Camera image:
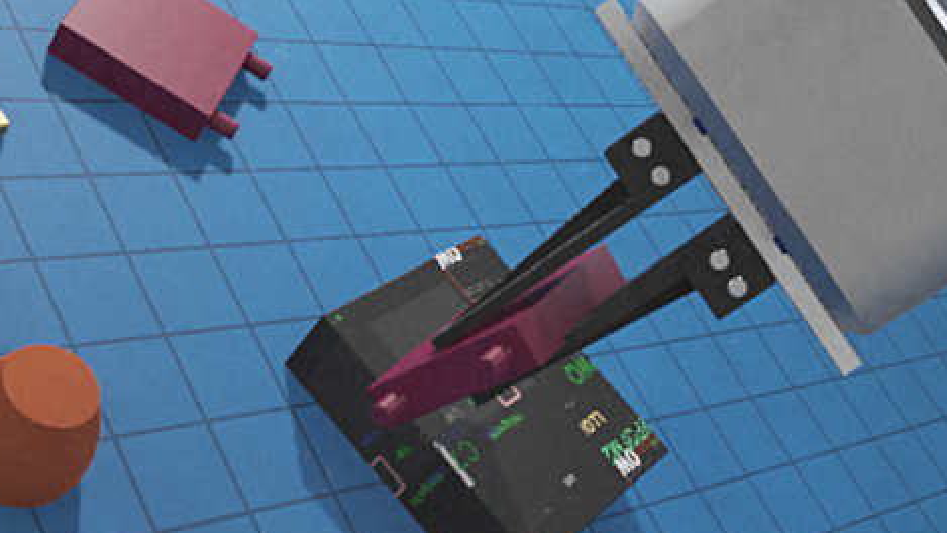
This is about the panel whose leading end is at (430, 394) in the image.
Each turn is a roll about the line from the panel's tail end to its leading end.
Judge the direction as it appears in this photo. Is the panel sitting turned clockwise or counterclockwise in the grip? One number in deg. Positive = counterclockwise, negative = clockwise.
-6
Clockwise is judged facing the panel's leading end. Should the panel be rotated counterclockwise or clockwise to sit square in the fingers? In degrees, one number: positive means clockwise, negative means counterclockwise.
-6
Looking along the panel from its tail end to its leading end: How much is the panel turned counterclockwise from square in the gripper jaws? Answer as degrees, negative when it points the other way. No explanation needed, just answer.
6
